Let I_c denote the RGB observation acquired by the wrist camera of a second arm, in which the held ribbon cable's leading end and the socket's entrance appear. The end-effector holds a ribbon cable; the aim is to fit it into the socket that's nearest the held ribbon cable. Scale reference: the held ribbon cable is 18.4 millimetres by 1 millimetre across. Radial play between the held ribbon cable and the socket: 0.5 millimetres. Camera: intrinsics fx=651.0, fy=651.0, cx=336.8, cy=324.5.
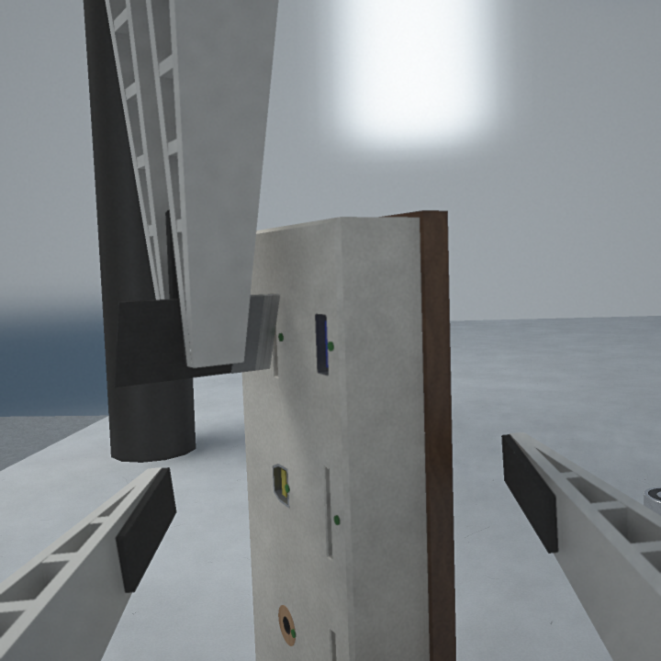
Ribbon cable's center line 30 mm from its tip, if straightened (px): (142, 343)
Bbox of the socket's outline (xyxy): [270, 294, 277, 377]
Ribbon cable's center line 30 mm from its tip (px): (146, 342)
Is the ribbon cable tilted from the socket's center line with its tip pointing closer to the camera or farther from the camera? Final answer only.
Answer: Farther
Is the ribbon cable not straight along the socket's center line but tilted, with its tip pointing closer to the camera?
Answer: No
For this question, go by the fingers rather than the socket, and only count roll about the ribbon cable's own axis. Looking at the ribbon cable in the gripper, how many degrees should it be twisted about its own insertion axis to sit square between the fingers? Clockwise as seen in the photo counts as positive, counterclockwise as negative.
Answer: -18°
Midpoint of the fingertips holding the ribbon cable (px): (204, 361)
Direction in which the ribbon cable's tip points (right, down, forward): [0.81, -0.07, 0.58]
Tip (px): (273, 331)
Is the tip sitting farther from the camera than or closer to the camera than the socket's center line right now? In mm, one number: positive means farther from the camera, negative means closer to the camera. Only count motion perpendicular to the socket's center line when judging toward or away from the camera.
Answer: -2.6
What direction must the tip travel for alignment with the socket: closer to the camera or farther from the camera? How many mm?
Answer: Farther, 2.6 mm
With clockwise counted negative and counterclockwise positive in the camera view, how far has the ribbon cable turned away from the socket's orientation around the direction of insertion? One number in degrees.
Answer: -18°
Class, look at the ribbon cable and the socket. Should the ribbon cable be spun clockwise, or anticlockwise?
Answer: anticlockwise
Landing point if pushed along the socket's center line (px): (278, 331)
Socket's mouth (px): (274, 335)
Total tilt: 6°
